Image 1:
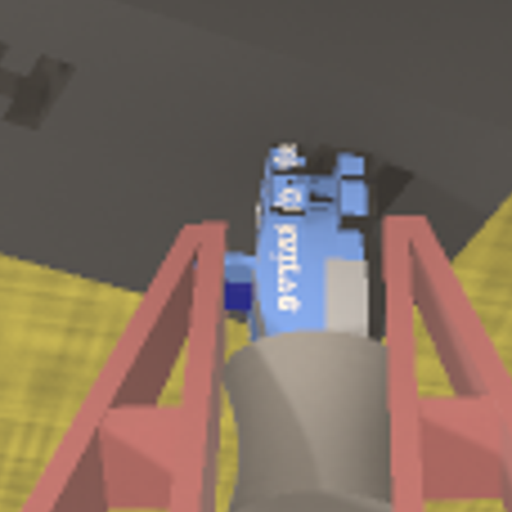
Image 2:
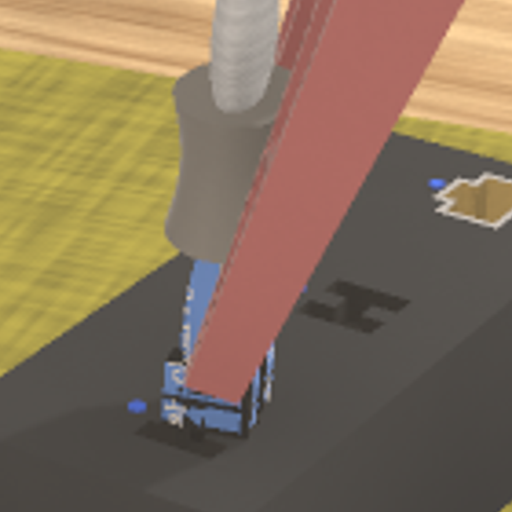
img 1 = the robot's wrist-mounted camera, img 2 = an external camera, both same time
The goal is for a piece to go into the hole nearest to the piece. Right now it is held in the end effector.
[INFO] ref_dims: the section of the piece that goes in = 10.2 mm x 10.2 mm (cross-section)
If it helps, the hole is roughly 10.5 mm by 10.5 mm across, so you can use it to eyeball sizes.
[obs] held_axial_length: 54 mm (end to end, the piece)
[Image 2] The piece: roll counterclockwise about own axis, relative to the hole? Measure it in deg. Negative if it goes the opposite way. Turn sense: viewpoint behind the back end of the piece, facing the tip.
16.6
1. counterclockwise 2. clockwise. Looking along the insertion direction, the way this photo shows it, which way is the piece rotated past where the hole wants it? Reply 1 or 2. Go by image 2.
1
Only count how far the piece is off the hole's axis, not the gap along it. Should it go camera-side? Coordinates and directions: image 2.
Yes.
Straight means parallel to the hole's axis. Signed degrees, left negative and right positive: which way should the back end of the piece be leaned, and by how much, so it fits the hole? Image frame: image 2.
-2.2°
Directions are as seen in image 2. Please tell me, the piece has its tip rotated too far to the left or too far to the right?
Too far to the left.
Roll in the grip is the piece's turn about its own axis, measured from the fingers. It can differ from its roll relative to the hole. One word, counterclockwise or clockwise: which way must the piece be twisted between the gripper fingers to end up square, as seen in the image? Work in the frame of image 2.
counterclockwise
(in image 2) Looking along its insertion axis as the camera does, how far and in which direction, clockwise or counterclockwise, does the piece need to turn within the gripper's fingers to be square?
It needs to turn 12.3° counterclockwise in the fingers.
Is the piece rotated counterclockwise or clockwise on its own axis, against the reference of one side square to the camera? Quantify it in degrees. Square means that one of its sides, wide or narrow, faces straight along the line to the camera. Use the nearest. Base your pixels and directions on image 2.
Clockwise, 12.9 degrees
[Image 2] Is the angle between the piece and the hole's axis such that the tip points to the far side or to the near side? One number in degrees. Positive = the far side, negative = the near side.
1.1
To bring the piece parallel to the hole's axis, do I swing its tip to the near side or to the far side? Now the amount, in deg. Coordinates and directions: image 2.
Near side, 1.1 degrees
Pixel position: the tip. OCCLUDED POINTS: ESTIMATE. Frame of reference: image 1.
[313, 179]
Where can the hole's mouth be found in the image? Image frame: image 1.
[345, 188]
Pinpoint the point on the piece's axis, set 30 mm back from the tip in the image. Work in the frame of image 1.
[320, 437]
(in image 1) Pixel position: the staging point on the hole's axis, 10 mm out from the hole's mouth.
[347, 270]
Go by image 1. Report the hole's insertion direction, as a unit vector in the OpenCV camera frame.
[0.00, -0.68, 0.74]
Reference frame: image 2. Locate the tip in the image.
[215, 412]
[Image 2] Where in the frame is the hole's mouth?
[196, 427]
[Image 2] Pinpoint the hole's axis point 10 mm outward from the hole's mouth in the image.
[198, 350]
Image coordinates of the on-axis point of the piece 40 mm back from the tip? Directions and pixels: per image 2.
[240, 94]
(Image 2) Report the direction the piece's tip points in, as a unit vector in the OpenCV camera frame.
[-0.04, 0.84, 0.54]
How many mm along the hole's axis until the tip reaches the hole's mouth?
0 mm
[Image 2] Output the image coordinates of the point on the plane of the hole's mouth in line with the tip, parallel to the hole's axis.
[215, 415]
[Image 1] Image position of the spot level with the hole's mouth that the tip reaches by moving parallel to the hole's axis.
[313, 176]
